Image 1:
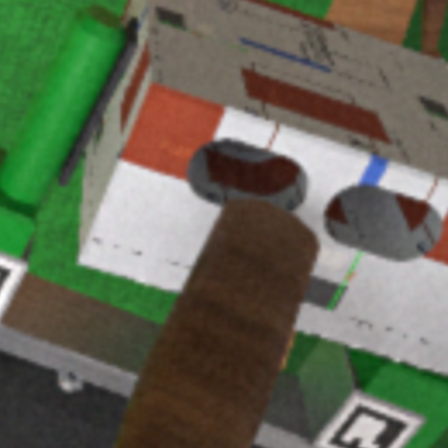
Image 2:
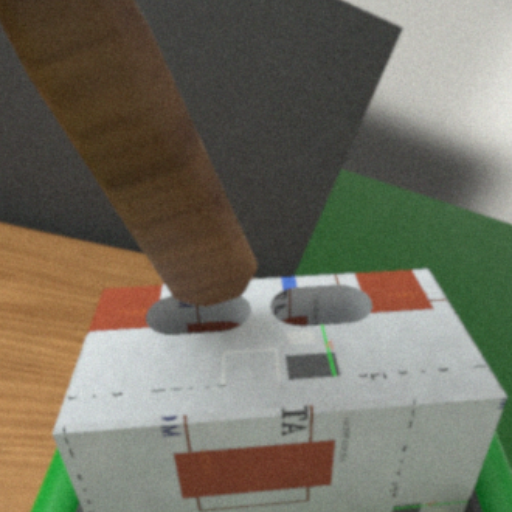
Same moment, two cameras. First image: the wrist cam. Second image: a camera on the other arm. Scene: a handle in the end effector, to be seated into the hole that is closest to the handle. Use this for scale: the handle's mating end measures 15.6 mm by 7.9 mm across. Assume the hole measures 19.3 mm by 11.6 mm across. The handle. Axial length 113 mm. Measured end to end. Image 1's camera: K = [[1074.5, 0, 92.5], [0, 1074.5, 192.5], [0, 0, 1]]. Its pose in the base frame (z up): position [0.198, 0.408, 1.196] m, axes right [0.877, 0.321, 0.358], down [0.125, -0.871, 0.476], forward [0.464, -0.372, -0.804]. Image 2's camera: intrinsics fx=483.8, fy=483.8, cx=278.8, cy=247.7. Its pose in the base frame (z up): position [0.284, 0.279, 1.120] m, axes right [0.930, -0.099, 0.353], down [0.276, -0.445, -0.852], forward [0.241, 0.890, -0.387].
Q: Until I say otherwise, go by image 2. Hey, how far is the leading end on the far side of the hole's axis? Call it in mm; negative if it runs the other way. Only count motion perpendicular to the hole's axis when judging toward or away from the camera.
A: -3
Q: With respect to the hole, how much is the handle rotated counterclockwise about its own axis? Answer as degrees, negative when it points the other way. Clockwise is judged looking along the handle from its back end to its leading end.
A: 0
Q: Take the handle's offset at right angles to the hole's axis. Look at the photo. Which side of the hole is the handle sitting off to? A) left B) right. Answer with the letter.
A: B
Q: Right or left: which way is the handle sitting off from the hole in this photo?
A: right
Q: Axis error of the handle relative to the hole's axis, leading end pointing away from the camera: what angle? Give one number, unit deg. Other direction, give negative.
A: +6
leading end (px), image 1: (274,219)
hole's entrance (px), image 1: (247,179)
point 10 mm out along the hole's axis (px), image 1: (254,212)
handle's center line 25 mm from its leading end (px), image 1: (235,312)
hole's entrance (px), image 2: (199,312)
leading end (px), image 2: (222,292)
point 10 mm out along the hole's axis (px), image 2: (193,267)
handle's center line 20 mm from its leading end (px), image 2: (173,204)
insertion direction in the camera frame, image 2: [0.00, 0.84, 0.54]
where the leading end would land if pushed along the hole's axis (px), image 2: (224,318)
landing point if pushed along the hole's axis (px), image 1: (270,200)
